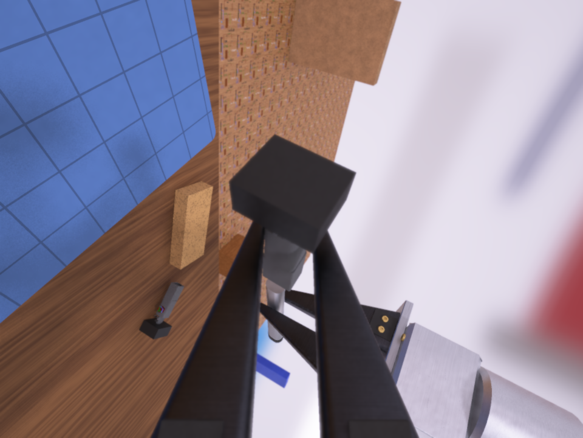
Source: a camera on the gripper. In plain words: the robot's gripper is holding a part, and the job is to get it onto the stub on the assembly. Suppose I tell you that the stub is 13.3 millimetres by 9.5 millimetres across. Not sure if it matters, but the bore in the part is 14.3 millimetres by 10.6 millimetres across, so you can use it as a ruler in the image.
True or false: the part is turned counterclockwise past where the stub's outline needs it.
True
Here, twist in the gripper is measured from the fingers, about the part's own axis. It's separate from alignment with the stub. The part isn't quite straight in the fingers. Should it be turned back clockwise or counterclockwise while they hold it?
It should be turned back counterclockwise, 30 degrees.
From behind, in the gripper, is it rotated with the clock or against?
with
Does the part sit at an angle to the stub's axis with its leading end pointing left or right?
left
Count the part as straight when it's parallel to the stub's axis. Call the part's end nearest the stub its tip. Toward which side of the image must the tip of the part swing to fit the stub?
Right
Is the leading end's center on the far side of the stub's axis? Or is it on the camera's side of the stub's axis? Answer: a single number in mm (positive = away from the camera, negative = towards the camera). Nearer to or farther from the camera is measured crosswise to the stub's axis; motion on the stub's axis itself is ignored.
-4.4
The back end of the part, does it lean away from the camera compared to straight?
No
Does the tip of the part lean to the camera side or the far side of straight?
It leans to the far side, by 2°.
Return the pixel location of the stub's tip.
[275, 284]
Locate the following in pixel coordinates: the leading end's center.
[282, 273]
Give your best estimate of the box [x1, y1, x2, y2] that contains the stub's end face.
[265, 276, 285, 293]
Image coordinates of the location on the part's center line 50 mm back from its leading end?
[288, 226]
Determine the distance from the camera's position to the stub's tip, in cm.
20.7 cm
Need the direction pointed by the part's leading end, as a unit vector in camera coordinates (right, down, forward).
[-0.08, 0.56, 0.82]
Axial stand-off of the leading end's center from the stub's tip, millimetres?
26.0 mm
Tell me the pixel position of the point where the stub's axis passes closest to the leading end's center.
[275, 266]
